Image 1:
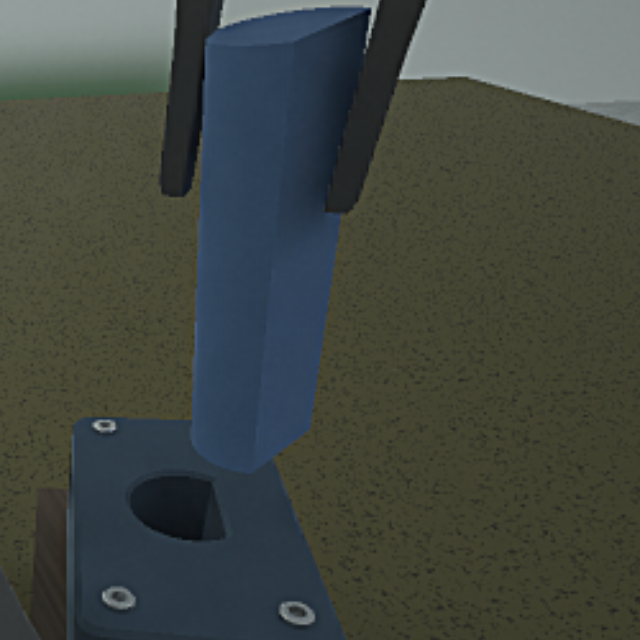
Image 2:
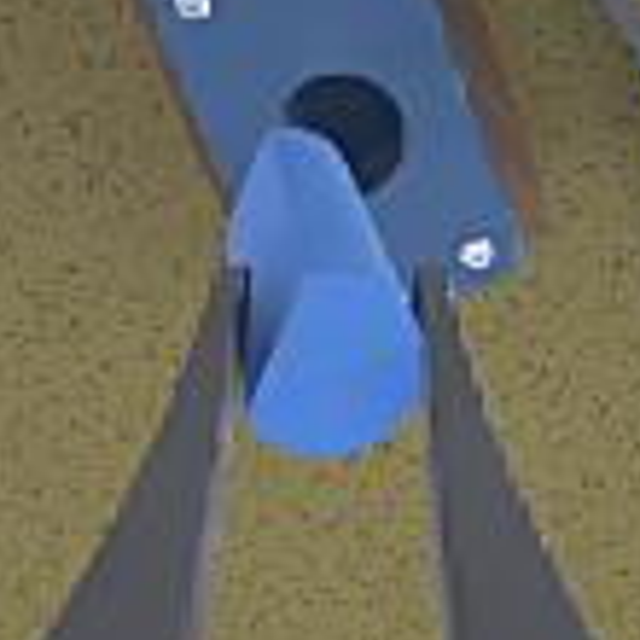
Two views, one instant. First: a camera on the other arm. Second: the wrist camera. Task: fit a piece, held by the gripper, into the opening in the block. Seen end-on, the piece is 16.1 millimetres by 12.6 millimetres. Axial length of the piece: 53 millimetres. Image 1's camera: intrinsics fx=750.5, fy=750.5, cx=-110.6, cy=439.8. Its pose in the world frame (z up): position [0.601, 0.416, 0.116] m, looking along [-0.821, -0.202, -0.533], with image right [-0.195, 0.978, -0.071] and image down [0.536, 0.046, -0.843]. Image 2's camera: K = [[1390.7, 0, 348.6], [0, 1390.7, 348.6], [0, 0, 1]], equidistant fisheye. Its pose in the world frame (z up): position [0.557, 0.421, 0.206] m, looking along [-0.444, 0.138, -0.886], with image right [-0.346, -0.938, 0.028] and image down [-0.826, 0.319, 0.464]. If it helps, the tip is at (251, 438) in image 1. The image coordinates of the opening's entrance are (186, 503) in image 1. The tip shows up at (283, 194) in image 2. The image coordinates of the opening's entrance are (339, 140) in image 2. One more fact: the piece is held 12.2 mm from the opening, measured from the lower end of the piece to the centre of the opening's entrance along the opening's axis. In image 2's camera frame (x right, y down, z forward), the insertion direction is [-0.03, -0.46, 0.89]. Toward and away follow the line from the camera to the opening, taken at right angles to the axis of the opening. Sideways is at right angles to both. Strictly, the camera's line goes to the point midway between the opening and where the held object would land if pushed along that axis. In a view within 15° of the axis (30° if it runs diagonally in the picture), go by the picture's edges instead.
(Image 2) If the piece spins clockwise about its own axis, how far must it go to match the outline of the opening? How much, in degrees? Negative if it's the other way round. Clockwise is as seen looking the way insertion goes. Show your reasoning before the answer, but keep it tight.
Across its tip, its midline runs from (233, 174) to (332, 213)
Matched to the opening, that would run from (233, 214) to (333, 174)
So it's rolled about 44° clockwise
So: -44
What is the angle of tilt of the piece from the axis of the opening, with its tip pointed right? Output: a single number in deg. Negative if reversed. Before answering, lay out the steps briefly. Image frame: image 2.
Tip at (283, 194)
50 mm back along its center line: (324, 353)
If it were straight, that would be at (274, 411)
The difference has a component of 50.3 px right
At about 12.03 px/mm, that's 50.3 / 12.03 = 4.2 mm
Its rear end leans asin(4.2 / 50) = 5° that way, so its tip points left
So: -5
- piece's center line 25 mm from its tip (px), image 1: (266, 276)
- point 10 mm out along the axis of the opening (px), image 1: (195, 448)
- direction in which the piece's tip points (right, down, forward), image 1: [0.20, 0.80, 0.56]
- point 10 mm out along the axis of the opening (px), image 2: (341, 167)
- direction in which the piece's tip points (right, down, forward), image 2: [-0.11, -0.37, 0.92]
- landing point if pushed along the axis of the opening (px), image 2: (284, 158)
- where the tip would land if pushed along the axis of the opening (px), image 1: (236, 506)
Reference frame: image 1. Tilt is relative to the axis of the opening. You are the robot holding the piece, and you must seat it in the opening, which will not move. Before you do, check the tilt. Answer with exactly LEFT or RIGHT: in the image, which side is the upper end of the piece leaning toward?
LEFT
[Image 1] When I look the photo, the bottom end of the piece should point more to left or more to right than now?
left
